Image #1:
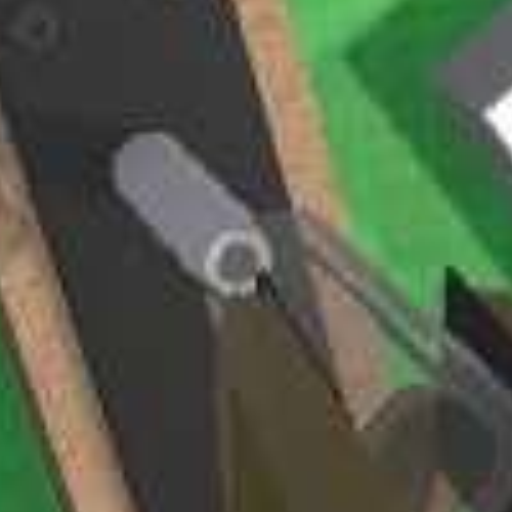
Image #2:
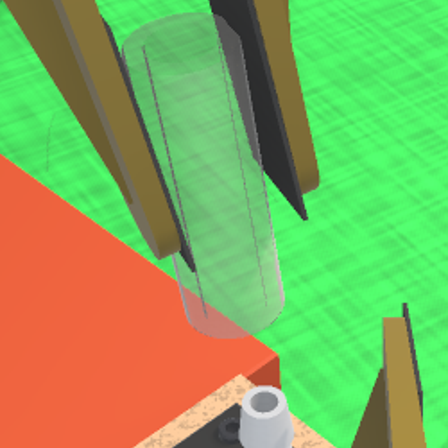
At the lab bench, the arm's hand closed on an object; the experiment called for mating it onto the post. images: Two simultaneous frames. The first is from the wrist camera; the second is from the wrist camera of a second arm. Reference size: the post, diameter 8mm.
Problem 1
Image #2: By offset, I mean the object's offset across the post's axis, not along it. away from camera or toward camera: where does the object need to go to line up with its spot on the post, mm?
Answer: toward camera, 3.0 mm

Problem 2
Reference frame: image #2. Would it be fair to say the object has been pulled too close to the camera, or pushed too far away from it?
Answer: pushed

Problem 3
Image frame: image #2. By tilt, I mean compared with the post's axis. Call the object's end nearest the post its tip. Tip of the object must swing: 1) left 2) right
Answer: 1

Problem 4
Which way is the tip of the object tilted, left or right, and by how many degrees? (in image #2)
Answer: Right, 5 degrees

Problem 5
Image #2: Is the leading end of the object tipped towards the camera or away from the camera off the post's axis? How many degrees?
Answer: Towards, 2°

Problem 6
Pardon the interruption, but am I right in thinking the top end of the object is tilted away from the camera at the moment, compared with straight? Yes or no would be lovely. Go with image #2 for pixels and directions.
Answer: Yes

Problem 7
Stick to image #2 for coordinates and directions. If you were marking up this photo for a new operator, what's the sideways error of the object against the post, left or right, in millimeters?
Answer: Left, 2.7 mm

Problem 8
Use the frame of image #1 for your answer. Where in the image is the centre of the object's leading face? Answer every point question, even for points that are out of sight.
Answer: x=283, y=285

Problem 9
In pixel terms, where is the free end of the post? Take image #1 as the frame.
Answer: x=238, y=262

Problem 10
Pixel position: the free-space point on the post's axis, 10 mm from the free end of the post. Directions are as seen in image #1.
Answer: x=274, y=300

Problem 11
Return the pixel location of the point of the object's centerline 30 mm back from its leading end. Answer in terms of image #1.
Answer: x=395, y=410

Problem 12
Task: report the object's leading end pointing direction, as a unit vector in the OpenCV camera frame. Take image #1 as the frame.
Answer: [-0.09, -0.33, 0.94]

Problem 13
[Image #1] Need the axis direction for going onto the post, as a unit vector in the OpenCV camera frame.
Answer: [-0.15, -0.37, 0.92]

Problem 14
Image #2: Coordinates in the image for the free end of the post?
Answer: x=264, y=402

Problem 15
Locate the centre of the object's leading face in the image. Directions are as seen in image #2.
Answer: x=235, y=305

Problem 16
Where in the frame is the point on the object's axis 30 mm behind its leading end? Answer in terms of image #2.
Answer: x=195, y=113

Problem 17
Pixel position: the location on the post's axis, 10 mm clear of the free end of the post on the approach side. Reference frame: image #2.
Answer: x=259, y=352

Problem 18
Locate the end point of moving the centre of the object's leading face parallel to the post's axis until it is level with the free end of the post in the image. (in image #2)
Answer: x=243, y=388

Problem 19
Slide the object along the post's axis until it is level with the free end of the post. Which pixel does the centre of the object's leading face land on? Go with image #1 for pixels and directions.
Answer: x=224, y=224
